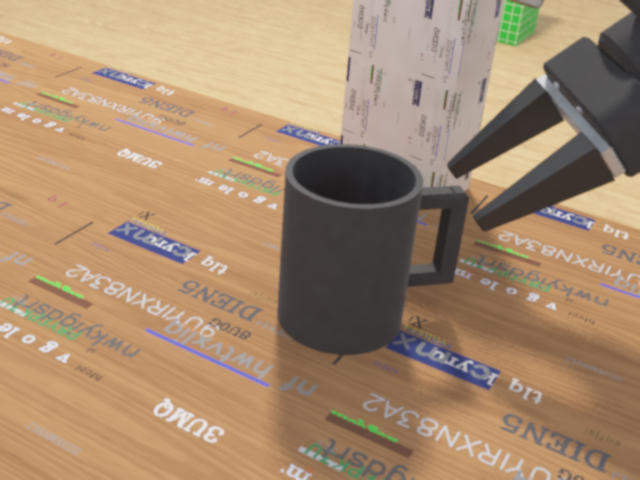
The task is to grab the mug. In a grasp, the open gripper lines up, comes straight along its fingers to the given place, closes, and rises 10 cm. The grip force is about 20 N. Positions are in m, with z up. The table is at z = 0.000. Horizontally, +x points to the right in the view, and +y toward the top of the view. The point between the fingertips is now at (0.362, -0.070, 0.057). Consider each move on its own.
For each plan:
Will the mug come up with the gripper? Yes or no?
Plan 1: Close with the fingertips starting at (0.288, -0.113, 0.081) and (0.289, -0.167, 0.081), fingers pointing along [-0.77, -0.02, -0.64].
Yes
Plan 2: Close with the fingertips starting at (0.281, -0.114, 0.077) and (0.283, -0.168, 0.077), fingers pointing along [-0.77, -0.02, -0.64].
Yes
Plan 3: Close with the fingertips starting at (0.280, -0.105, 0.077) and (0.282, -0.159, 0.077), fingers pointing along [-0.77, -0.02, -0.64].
Yes
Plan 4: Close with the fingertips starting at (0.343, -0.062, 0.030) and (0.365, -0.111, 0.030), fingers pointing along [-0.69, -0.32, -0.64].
No
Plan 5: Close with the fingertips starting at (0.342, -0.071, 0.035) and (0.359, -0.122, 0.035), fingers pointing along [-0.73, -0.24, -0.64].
Yes
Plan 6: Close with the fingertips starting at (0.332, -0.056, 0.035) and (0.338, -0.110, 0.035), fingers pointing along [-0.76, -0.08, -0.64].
Yes
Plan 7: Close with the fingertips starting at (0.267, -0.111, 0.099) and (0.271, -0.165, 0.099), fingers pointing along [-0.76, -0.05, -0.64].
No
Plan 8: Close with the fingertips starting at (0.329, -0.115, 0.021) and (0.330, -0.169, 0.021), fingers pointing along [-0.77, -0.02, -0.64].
No
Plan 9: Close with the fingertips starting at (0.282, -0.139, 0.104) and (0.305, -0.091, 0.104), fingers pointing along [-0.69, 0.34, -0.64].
No
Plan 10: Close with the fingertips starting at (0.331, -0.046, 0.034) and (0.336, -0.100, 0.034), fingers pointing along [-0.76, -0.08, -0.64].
No
